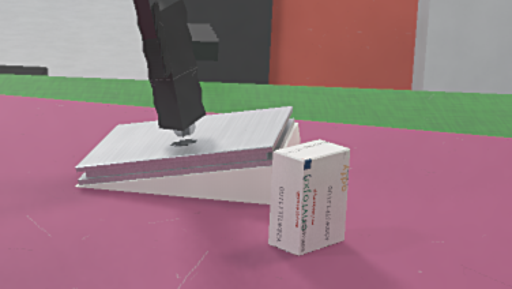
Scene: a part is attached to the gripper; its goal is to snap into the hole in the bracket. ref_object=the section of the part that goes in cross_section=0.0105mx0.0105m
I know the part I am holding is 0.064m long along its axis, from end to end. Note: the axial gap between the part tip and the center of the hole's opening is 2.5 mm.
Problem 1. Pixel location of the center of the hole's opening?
[183, 142]
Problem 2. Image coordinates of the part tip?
[185, 133]
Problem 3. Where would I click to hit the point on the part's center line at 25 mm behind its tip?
[175, 84]
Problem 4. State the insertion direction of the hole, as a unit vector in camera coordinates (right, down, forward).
[0.14, 0.97, 0.20]
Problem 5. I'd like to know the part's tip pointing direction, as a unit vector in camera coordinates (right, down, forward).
[0.15, 0.93, 0.34]
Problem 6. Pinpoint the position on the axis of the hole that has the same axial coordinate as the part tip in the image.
[182, 137]
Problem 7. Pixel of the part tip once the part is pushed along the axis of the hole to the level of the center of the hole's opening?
[186, 138]
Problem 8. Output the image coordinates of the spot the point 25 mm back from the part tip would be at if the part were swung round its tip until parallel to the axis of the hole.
[176, 82]
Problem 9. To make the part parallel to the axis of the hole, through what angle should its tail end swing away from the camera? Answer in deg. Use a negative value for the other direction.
8.3
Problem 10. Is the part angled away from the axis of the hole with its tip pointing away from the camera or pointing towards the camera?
away
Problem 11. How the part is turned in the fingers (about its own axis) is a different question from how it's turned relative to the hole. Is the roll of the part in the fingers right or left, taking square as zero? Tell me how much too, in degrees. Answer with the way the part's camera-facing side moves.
Can't tell exactly from this view: somewhere between 26.0° left and 3.0° right. A closer look or another angle would help.
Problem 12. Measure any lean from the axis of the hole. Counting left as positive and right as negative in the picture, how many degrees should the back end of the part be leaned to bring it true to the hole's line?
-1.9°
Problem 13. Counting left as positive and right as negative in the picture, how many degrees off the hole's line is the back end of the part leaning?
1.9°
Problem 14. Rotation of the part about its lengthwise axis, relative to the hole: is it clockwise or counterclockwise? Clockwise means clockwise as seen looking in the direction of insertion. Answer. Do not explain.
clockwise
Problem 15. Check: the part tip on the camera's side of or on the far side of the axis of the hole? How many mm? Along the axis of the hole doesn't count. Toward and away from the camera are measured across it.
Can't tell exactly from this view: probably between 3.0 mm to the far side and 15.0 mm to the far side. I'd look again from closer, or from another side.
